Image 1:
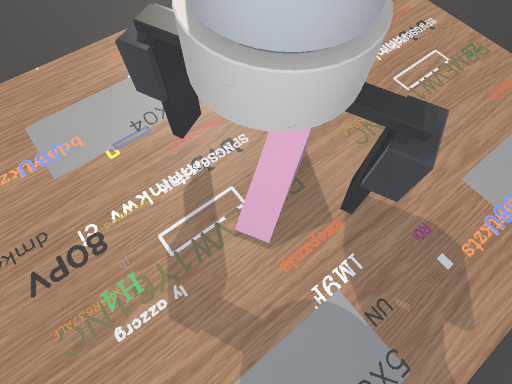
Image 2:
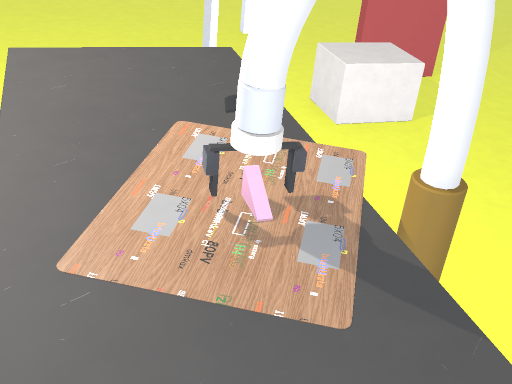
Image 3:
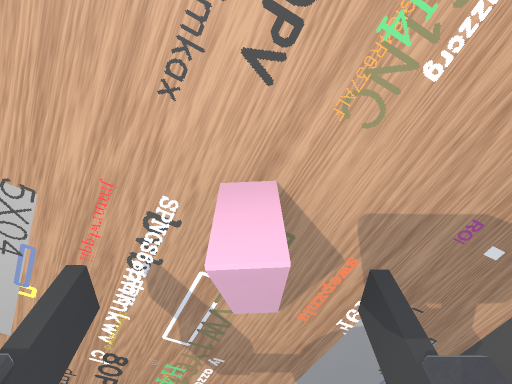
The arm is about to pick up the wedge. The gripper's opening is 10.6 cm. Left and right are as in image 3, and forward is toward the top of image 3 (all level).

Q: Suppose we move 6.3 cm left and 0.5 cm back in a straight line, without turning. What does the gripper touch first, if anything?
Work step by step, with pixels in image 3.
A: Path of the gripper's tip: (230, 288) to (73, 298)
Height above the table: 2.5 cm to 2.5 cm
After 3.4 cm, a finger hits the wedge at (280, 296).
Answer: The wedge
